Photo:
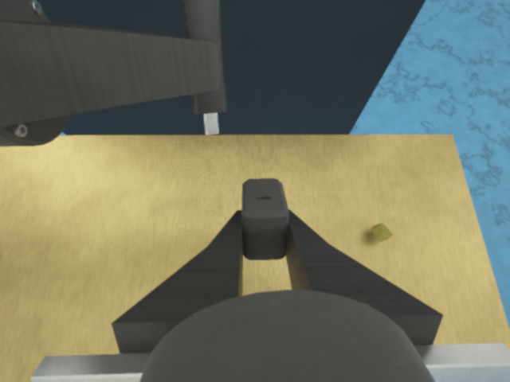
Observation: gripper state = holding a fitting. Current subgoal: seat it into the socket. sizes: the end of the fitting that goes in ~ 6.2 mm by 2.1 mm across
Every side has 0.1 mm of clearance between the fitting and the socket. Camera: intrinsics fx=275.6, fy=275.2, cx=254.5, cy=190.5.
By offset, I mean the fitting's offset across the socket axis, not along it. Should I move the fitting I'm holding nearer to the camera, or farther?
I should move it nearer.
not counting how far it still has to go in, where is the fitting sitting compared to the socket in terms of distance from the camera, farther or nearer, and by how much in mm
farther, 20 mm
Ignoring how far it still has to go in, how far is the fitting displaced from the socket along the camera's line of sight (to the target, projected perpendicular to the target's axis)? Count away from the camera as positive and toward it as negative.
+20 mm
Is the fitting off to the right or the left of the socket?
It's off to the left.
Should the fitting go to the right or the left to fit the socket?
It should go to the right.
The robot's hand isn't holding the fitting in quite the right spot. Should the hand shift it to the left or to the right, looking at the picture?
It should shift it to the right.
